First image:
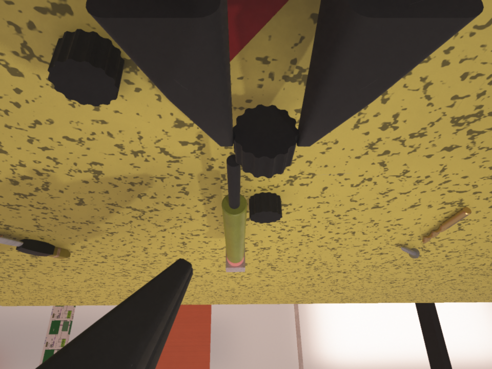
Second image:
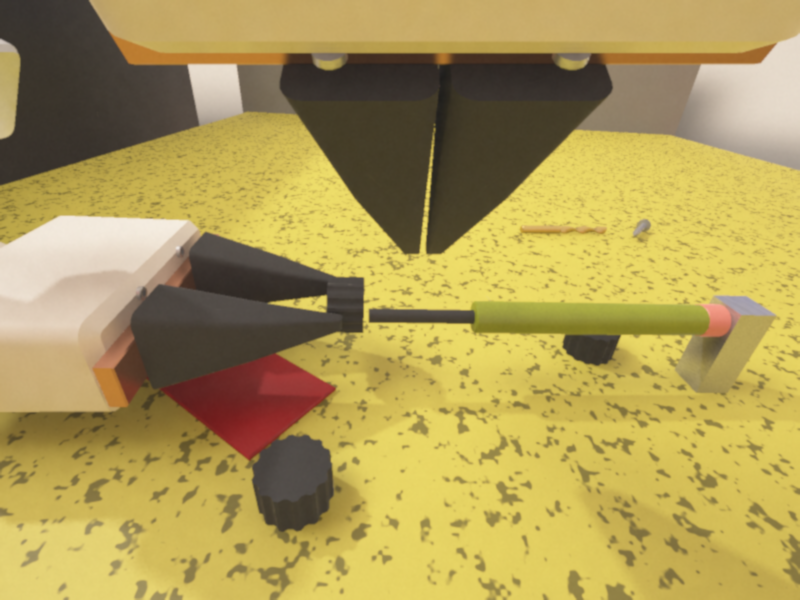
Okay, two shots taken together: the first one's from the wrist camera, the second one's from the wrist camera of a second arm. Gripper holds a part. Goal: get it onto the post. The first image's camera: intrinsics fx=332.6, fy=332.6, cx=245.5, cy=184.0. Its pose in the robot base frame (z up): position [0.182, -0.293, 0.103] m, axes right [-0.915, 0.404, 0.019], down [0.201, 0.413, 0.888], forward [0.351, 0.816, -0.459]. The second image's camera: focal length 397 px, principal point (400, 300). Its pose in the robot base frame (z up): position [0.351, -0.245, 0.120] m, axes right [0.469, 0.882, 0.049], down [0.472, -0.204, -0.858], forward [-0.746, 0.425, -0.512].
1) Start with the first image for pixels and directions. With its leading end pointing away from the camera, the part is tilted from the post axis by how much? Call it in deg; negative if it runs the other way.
+1

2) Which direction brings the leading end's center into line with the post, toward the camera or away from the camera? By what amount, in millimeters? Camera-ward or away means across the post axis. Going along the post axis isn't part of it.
3.4 mm toward

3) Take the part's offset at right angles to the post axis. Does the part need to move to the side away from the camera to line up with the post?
No

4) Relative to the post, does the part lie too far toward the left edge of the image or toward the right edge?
It lies too far toward the right edge.

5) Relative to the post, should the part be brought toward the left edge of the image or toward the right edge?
It should be brought toward the left edge.

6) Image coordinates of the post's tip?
(233, 160)

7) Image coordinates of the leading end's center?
(263, 152)

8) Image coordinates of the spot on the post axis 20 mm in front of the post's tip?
(233, 130)

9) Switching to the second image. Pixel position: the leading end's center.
(363, 305)

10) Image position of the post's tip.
(368, 315)

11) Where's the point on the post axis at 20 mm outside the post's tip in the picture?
(317, 314)

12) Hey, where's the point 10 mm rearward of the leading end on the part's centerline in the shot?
(340, 304)

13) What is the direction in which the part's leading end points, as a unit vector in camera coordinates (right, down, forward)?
[1.00, 0.02, 0.10]

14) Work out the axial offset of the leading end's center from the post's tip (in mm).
2.1

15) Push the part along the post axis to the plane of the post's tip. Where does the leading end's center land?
(368, 305)

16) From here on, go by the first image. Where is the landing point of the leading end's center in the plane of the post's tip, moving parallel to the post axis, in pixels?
(263, 155)
